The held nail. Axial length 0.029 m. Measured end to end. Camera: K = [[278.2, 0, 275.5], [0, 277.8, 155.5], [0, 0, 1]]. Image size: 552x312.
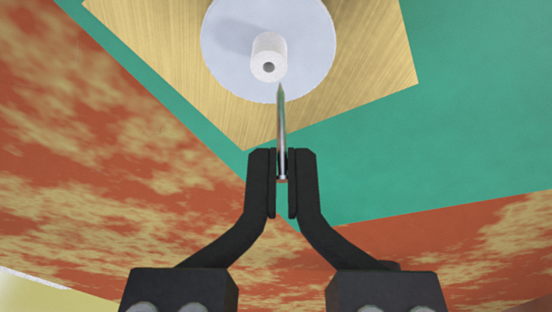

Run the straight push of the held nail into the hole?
No. Tilt the held nail's tail end 2.8° to the left and 22.1° nearer to the camera, pivoting on its tip. Shift the held nail 3.4 mm to the left. Then guide it straight in.
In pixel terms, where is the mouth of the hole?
(268, 67)
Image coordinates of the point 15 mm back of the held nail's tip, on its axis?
(281, 131)
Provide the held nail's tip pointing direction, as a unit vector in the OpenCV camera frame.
[-0.02, -0.96, 0.27]
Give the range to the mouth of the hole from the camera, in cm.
8.8 cm
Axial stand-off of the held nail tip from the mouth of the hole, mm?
7.2 mm
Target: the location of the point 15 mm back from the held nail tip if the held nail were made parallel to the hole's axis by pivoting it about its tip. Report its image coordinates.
(279, 119)
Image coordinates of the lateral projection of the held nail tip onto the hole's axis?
(268, 82)
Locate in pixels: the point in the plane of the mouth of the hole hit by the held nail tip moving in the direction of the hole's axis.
(280, 67)
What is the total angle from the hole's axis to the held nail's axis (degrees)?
22.3°
